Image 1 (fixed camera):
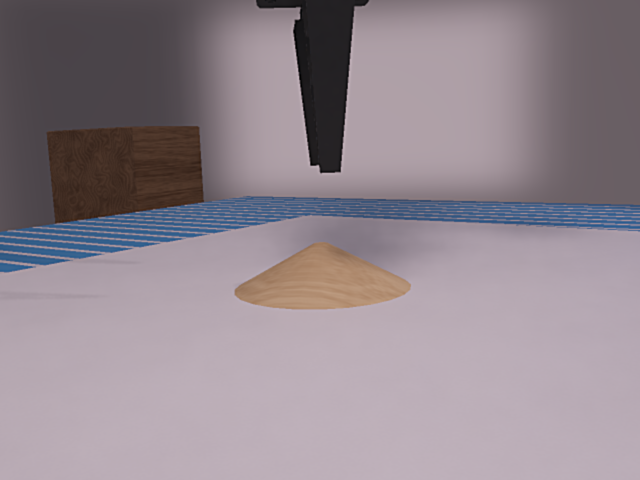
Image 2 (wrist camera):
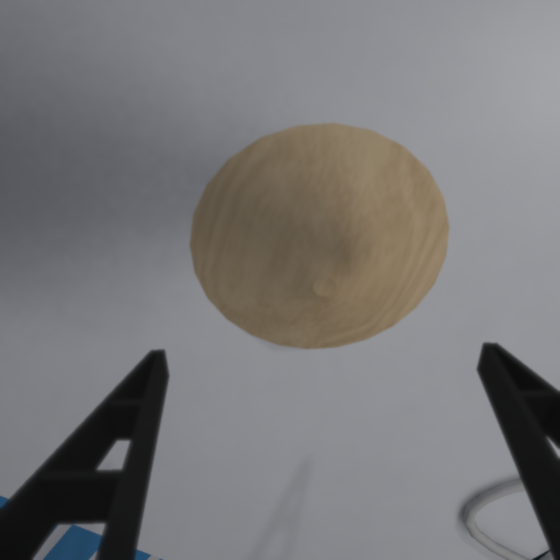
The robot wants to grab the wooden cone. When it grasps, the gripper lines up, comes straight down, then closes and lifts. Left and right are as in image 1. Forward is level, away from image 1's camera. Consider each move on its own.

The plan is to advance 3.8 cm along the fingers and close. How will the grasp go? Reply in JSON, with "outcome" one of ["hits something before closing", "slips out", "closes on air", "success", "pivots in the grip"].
{"outcome": "slips out"}

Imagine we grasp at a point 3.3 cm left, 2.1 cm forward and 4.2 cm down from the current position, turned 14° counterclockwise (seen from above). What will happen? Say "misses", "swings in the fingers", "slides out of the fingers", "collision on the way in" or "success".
collision on the way in

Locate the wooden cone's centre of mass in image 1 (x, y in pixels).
[322, 275]

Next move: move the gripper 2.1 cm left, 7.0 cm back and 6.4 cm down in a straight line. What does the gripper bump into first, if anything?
The wooden cone

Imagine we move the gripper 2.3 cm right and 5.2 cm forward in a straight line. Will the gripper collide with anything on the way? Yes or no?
No

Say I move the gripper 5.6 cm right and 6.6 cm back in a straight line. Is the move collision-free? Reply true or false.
true

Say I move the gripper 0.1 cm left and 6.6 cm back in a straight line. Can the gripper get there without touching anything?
Yes.
